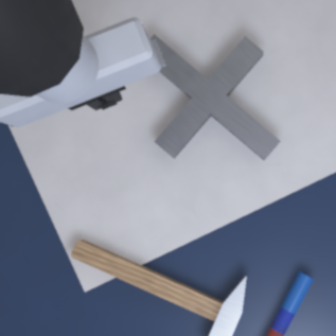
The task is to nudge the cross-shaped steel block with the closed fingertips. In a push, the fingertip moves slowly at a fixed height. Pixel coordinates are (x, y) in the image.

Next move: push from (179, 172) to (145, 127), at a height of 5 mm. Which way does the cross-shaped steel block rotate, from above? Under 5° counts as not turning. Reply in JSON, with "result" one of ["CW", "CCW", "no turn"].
{"result": "CW"}
